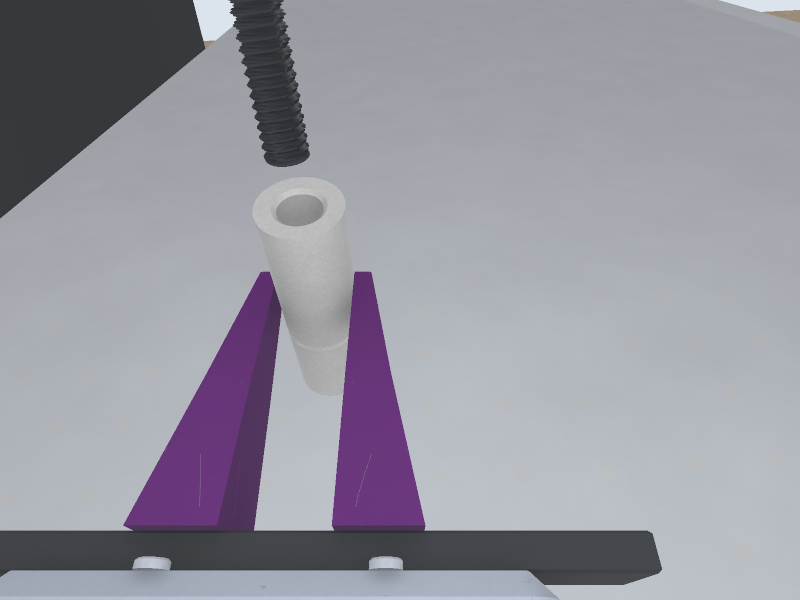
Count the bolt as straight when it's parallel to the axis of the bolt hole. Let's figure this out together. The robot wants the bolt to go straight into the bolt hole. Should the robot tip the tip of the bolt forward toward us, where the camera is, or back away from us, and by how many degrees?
Back away from us, 14 degrees.
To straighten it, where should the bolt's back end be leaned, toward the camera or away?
It should be leaned toward the camera.
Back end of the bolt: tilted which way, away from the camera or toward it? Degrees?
Away from the camera, 14°
